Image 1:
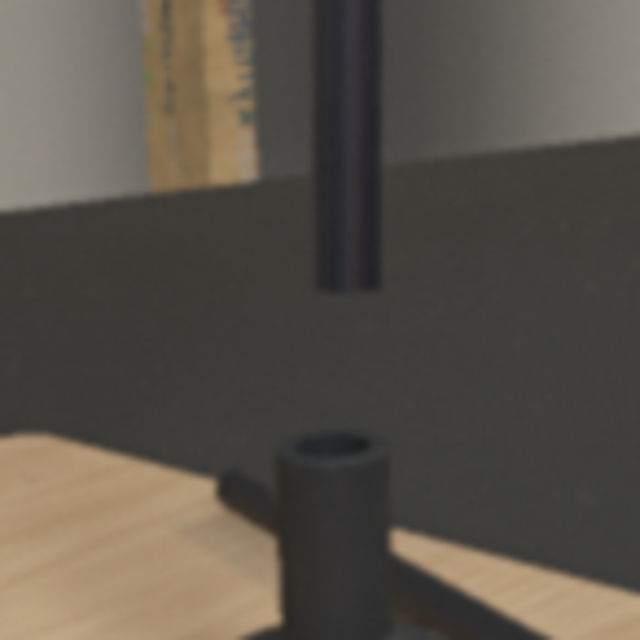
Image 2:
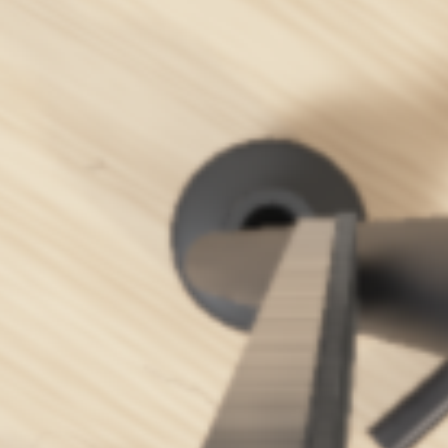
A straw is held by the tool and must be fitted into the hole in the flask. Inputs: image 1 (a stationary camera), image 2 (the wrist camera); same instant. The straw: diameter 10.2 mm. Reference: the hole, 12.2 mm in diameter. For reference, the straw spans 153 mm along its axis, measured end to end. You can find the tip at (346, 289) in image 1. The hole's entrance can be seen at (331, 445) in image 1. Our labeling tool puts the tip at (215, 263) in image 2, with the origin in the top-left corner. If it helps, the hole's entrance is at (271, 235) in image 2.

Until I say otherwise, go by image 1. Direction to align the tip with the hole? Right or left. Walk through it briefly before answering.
Tip at (346, 289), hole at (331, 445)
Gap along the axis ≈ 27.3 mm
Pushed straight in, it lands at (350, 465)
Its miss has a component of 18.8 px right
Scale that way ≈ 6.45 px/mm
Offset = 18.8 / 6.45 = 2.9 mm
So: left
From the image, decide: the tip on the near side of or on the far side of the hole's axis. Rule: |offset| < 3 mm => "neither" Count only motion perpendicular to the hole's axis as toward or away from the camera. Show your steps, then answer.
Tip at (346, 289), hole at (331, 445)
Gap along the axis ≈ 27.3 mm
Pushed straight in, it lands at (350, 465)
Its miss has a component of 20.0 px to the near side
Scale that way ≈ 1.96 px/mm
Offset = 20.0 / 1.96 = 10.2 mm
So: near side
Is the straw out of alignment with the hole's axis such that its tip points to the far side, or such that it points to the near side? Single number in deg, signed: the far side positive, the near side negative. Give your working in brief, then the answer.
If it were straight, the straw would be seen about 77° from end-on
It's seen about 86° from end-on
Its back end leans 86 - 77 = 9° to the far side, so its tip points to the near side
So: -9
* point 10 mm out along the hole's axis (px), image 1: (329, 384)
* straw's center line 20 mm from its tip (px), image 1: (346, 152)
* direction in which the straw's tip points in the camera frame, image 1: [0.02, 0.97, 0.23]
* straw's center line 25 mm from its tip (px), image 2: (236, 265)
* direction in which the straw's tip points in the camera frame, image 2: [-0.28, 0.04, 0.96]
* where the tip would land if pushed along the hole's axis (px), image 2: (220, 261)
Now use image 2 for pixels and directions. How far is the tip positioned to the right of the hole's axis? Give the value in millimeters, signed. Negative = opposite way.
-9.5
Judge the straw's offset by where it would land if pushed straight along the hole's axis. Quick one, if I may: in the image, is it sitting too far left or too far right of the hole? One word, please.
left
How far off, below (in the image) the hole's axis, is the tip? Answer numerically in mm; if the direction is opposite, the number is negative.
4.9
